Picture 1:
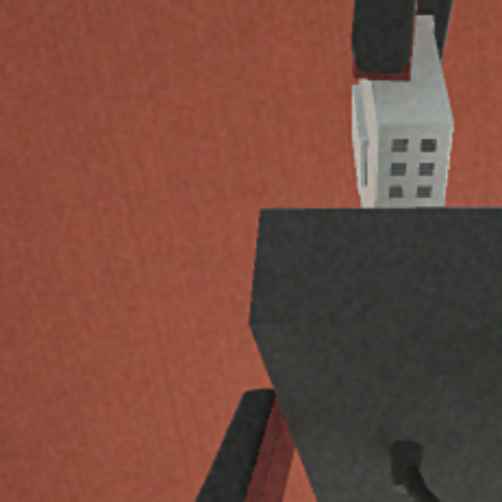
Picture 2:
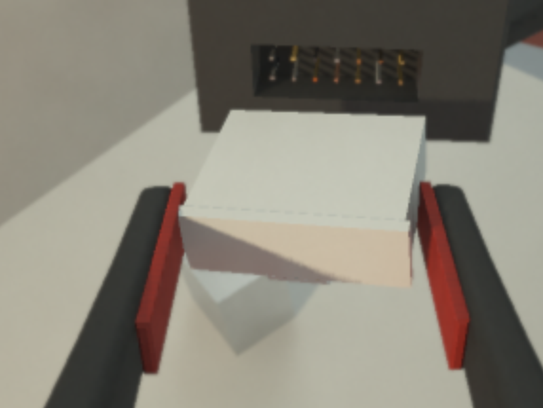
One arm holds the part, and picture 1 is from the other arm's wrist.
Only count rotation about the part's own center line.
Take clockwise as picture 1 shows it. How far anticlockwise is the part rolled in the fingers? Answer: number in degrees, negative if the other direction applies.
-7.4
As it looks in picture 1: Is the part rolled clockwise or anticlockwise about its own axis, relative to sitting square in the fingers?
Clockwise
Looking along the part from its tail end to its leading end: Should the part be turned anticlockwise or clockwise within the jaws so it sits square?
Clockwise
